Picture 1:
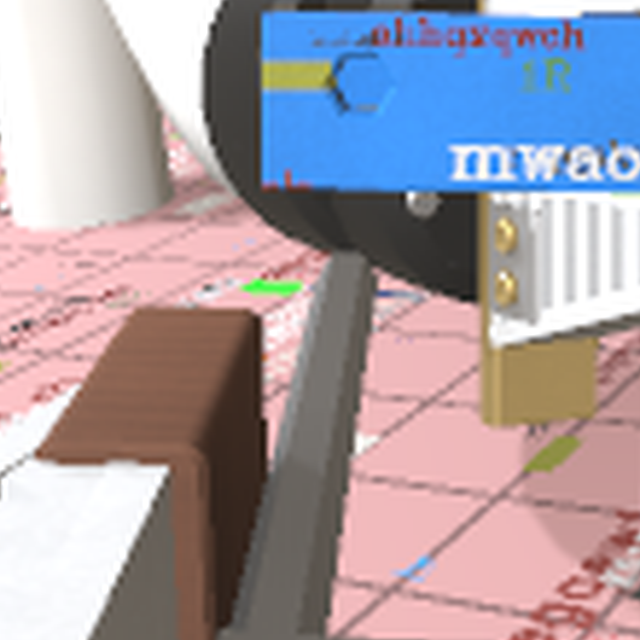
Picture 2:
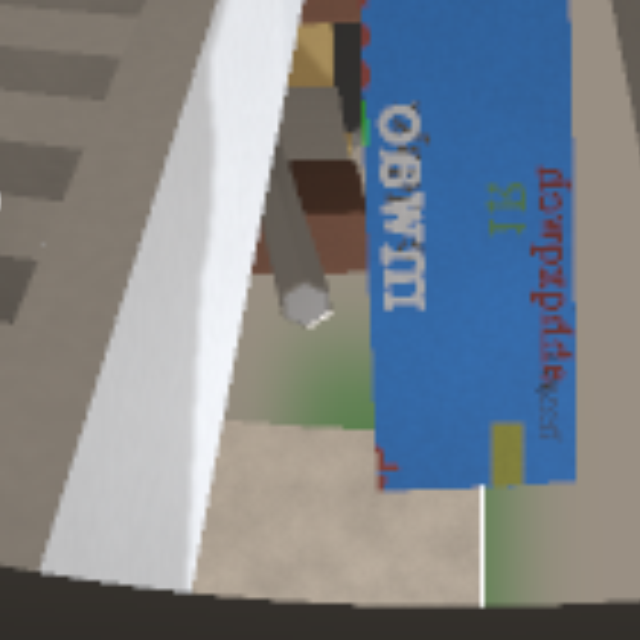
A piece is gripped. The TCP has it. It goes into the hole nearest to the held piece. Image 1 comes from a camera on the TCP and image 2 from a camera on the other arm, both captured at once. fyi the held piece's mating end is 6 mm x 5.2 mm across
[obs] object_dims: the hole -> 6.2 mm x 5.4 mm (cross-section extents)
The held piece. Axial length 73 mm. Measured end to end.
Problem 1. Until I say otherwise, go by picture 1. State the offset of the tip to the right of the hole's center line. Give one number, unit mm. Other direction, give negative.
-0.7
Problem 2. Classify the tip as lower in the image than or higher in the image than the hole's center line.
Lower
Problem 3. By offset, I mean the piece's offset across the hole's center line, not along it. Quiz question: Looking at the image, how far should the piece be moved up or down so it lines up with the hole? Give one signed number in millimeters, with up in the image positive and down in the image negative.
+17.9 mm
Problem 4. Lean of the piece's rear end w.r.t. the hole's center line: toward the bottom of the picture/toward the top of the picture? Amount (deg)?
Down, 9°
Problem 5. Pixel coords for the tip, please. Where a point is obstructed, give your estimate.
(347, 278)
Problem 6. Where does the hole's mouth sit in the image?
(360, 86)
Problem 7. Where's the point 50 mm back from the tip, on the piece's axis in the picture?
(299, 523)
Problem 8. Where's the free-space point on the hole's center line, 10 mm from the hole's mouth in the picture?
(353, 93)
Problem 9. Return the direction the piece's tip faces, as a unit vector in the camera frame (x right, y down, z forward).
[0.00, -0.24, 0.97]
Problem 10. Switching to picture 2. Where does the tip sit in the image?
(306, 305)
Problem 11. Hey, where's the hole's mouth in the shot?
(482, 330)
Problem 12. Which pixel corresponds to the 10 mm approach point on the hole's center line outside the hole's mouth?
(475, 295)
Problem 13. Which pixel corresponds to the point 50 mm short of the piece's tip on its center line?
(272, 178)
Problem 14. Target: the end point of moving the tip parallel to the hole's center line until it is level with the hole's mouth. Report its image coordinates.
(301, 338)
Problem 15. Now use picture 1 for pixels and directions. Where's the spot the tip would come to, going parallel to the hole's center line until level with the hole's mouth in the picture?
(354, 261)
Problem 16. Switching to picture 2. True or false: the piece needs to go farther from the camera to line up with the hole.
False
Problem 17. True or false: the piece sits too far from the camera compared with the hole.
True
